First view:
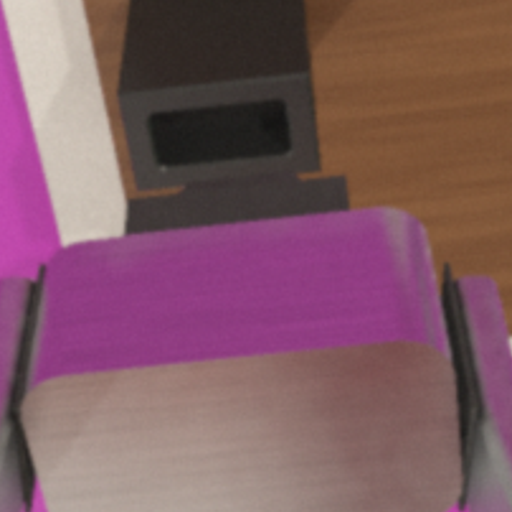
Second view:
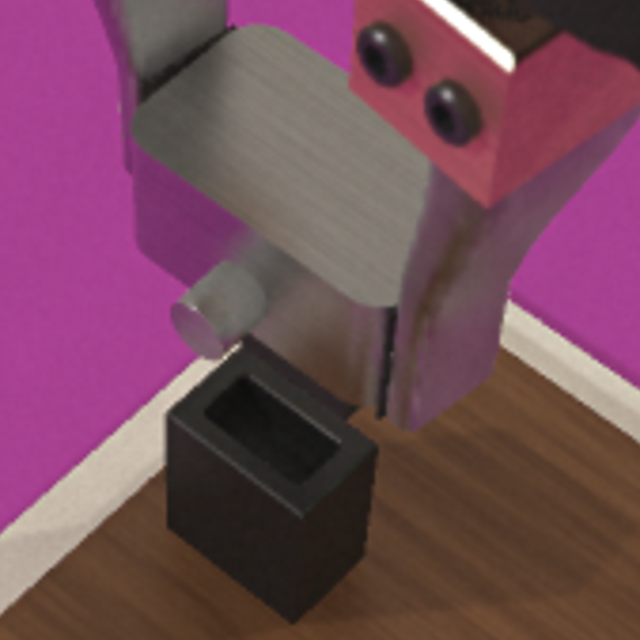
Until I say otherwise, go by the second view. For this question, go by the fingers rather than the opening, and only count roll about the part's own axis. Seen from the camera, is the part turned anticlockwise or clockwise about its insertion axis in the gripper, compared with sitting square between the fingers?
Anticlockwise

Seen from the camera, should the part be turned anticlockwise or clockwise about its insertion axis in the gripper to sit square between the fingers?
Clockwise

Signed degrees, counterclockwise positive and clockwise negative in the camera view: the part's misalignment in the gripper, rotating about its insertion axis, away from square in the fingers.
8°

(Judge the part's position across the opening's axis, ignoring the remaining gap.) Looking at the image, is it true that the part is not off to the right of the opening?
No
